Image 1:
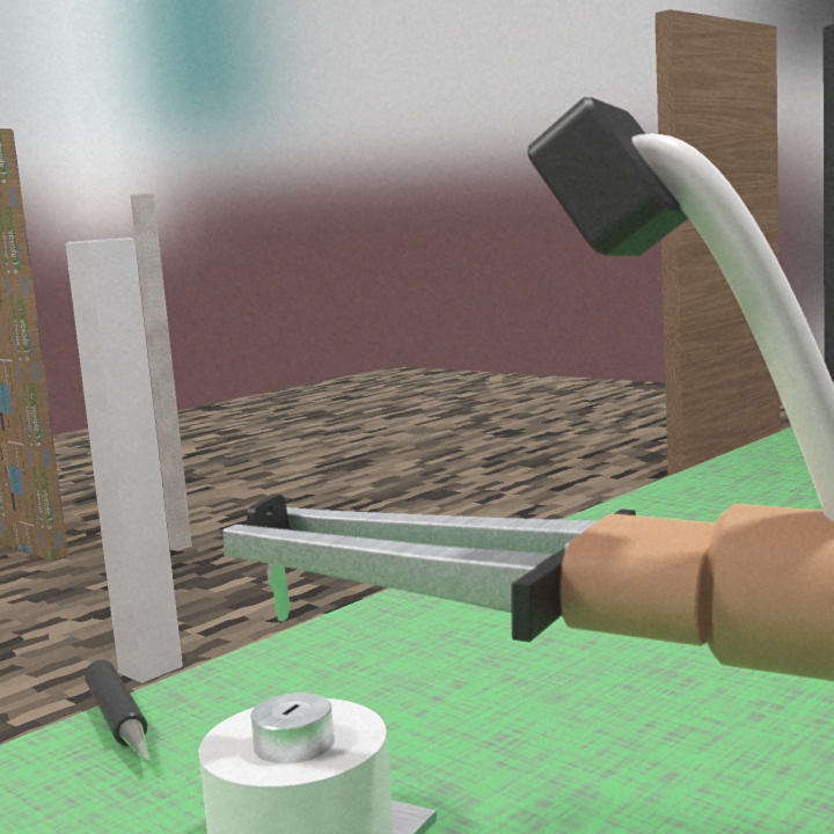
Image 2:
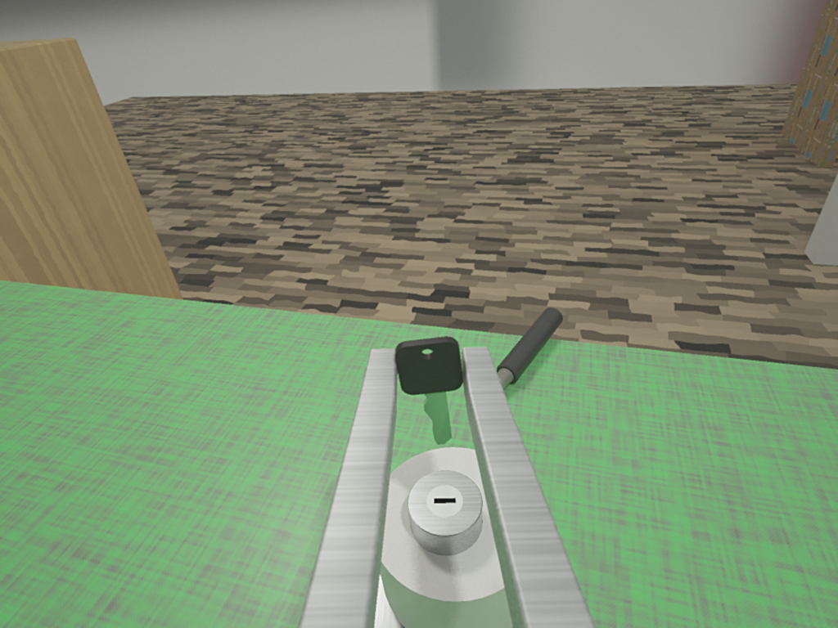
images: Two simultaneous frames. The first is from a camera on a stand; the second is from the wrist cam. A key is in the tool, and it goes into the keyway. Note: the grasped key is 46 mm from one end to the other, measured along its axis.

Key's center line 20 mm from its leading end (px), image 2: (434, 401)
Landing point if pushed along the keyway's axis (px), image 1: (291, 709)
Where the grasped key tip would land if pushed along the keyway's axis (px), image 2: (444, 501)
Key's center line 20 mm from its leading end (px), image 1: (275, 567)
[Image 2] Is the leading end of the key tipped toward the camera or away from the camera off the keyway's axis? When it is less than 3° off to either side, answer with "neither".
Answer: neither
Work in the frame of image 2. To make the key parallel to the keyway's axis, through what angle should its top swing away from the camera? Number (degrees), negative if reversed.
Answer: -1
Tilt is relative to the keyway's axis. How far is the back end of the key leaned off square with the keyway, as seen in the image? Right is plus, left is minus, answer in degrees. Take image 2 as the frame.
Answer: -3°
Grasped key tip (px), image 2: (440, 442)
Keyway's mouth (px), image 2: (444, 500)
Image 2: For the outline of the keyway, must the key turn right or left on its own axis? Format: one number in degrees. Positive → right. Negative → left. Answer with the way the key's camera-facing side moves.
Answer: -3
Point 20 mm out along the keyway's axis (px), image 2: (442, 468)
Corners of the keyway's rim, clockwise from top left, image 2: (433, 498), (455, 497), (456, 503), (433, 503)
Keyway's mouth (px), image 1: (291, 709)
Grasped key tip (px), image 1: (282, 619)
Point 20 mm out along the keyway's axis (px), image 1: (286, 658)
